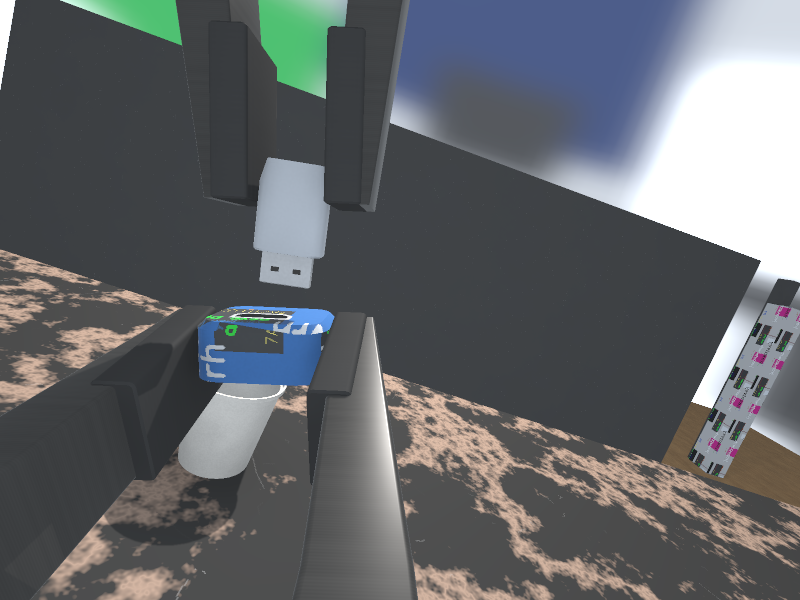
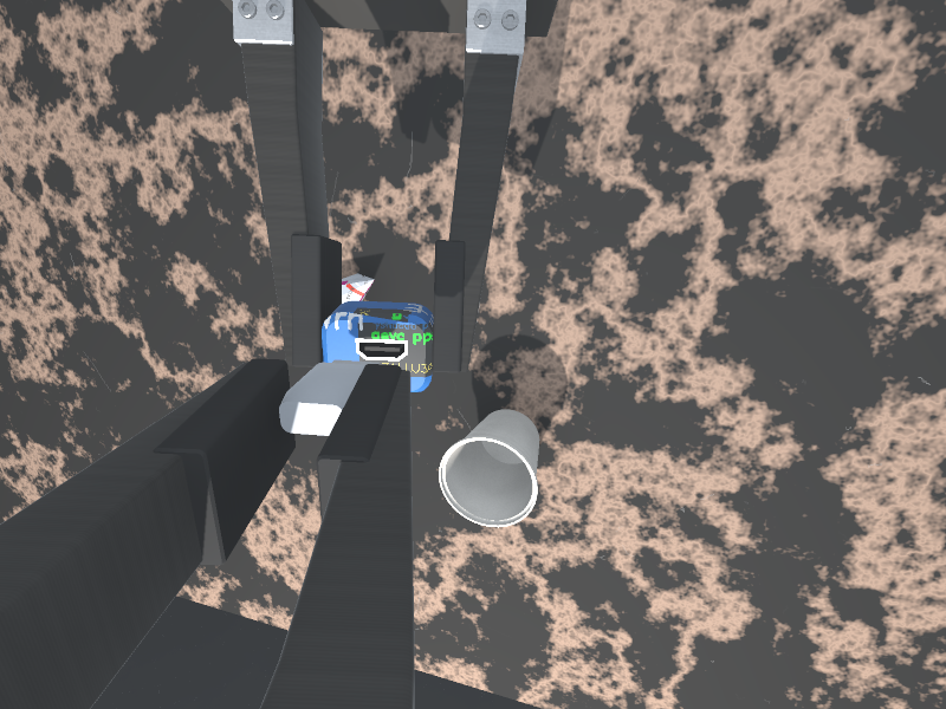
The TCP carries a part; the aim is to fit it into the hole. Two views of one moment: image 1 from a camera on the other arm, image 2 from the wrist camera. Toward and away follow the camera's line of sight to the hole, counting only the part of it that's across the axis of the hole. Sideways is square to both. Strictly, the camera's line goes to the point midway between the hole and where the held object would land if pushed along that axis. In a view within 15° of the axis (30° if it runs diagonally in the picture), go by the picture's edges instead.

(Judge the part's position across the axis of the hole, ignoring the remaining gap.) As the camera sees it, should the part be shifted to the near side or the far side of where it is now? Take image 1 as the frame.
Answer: the near side
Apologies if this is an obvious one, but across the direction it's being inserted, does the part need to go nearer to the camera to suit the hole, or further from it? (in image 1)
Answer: nearer
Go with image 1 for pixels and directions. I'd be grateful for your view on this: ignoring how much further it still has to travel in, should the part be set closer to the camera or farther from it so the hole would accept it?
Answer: closer
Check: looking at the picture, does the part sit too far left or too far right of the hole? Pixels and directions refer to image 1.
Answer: Too far right
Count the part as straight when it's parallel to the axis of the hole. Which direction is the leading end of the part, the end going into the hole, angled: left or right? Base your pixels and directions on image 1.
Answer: left
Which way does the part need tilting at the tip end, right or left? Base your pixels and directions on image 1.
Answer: Right
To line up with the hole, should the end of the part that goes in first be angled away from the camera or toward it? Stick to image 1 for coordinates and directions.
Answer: toward
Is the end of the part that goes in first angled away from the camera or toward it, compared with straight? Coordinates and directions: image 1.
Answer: away
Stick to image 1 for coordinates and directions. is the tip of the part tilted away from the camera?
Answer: yes
